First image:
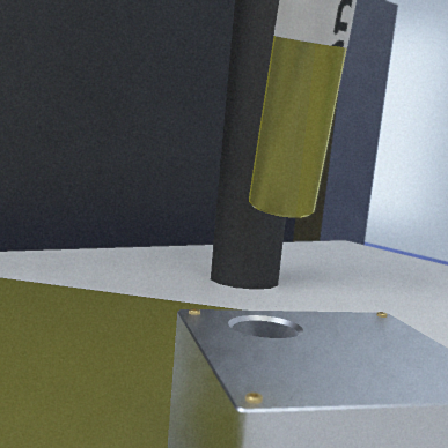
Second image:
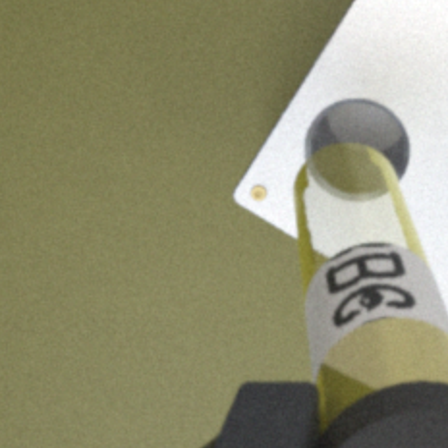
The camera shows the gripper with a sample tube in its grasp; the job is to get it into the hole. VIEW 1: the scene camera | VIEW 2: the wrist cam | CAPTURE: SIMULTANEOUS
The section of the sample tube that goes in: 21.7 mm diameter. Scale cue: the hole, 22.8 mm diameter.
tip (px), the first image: (281, 207)
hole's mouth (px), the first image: (265, 326)
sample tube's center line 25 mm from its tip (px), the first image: (294, 130)
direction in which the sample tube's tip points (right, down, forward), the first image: [-0.15, 0.91, 0.39]
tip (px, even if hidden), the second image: (345, 191)
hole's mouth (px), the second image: (357, 150)
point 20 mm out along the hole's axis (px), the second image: (351, 170)
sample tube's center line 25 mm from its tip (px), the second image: (357, 239)
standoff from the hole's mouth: 40.5 mm
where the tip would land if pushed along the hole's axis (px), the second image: (358, 147)
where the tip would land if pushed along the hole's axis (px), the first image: (268, 326)

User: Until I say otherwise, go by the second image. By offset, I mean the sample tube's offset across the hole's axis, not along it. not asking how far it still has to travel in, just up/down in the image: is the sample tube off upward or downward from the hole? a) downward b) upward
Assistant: b

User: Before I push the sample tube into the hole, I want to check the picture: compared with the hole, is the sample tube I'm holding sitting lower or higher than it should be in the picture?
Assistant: higher

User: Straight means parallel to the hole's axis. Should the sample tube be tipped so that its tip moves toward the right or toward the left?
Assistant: Its tip should move toward the right.

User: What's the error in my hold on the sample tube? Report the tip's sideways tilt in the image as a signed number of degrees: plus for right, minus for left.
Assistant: -9°

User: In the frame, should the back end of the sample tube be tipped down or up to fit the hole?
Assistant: up

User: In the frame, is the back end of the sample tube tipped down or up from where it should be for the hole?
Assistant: down
